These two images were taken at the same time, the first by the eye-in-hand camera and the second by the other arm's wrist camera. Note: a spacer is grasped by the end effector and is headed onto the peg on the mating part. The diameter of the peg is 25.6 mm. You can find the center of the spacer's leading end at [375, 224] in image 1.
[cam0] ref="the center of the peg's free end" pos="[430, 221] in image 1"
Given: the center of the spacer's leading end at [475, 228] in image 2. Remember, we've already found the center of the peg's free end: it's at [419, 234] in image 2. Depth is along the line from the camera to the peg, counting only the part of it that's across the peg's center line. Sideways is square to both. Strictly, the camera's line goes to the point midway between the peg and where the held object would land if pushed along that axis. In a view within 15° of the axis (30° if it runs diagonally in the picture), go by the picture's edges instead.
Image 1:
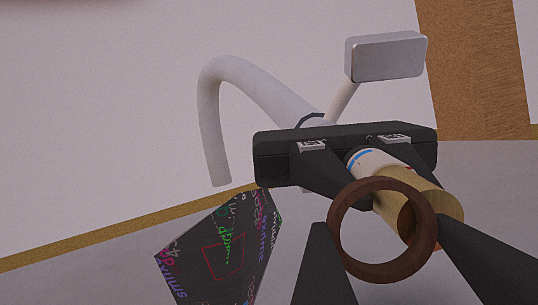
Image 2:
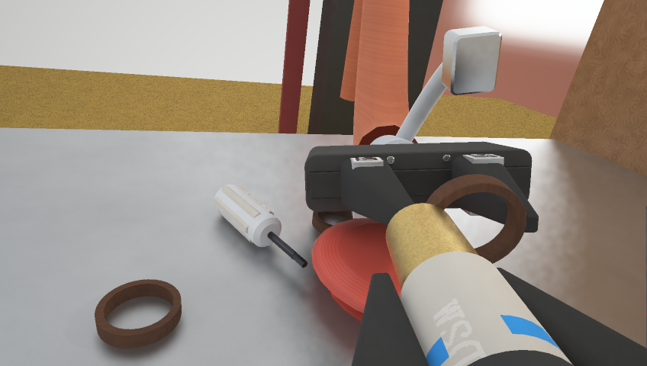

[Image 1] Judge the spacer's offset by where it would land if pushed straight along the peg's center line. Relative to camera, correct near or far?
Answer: Far
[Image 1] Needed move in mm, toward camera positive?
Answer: -15.0 mm
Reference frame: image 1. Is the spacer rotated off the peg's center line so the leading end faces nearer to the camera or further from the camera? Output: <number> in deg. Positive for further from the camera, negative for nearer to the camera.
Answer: 4
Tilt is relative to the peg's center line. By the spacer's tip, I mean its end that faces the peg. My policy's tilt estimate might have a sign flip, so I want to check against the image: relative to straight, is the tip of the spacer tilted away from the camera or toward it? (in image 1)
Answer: The tip is tilted away from the camera.
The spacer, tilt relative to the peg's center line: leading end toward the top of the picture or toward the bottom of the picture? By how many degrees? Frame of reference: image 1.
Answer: down, 3 deg
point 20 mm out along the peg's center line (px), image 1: [462, 247]
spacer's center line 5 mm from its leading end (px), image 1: [380, 229]
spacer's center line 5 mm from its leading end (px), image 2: [471, 221]
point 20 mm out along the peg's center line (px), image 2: [408, 213]
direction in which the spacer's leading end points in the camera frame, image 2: [0.00, 0.41, -0.91]
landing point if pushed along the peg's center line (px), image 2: [477, 230]
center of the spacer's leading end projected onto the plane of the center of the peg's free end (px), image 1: [374, 222]
